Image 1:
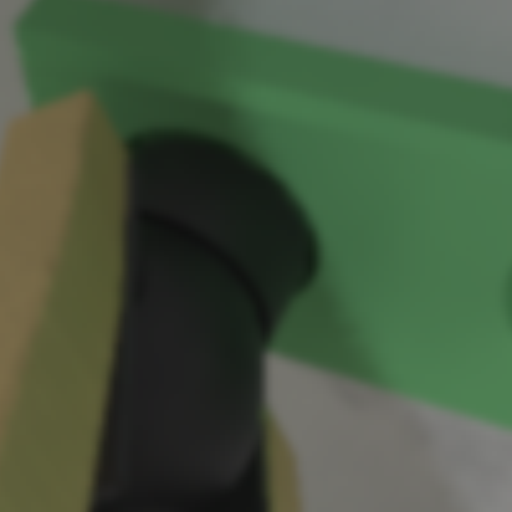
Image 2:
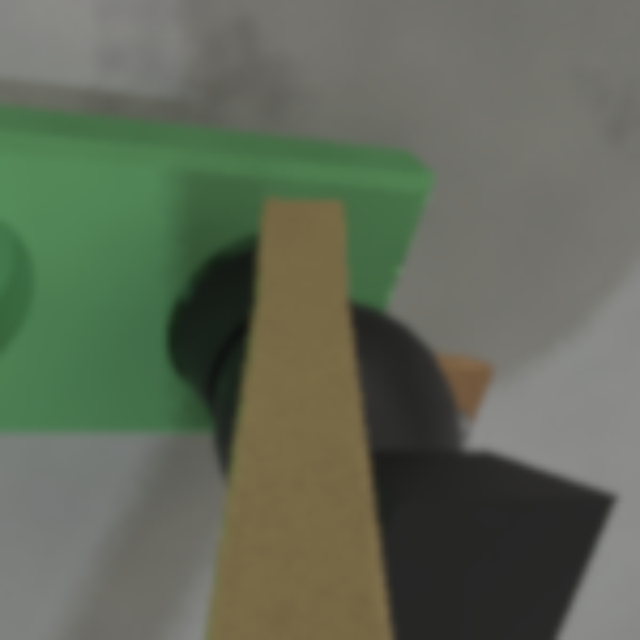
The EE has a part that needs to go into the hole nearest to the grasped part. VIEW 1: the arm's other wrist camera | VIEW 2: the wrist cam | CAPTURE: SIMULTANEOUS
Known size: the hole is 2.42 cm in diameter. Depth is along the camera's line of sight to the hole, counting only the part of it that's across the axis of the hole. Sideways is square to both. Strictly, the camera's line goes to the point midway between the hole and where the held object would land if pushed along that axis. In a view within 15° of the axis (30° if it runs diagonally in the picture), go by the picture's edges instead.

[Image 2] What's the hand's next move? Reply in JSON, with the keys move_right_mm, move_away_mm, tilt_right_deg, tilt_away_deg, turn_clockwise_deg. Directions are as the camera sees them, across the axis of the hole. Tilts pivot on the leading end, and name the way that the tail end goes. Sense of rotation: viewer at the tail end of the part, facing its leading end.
{"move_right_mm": 0.4, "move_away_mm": -0.1, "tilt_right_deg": 0, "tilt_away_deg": 0, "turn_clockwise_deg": 0}
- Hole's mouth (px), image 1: (212, 216)
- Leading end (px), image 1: (212, 215)
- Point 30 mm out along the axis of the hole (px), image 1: (79, 442)
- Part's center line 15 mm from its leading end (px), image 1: (150, 322)
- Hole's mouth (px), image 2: (253, 315)
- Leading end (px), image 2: (251, 318)
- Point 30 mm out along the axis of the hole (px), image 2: (373, 469)
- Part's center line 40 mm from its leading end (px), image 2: (420, 536)
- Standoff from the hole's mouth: 0.2 mm
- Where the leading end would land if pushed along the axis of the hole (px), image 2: (251, 317)
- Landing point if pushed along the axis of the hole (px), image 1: (213, 214)
